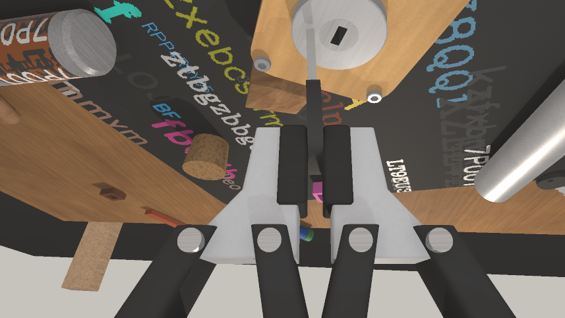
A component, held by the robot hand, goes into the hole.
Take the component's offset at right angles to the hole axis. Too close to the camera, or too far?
Too close.

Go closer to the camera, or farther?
Farther.

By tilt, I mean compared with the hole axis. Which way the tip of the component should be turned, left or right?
It should be turned to the right.

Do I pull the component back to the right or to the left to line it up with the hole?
right

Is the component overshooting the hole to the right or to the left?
left

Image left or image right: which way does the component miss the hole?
Image left

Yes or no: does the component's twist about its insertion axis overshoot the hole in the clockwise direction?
No

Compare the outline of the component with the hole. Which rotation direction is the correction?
Clockwise

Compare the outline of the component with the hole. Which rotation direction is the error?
Counterclockwise
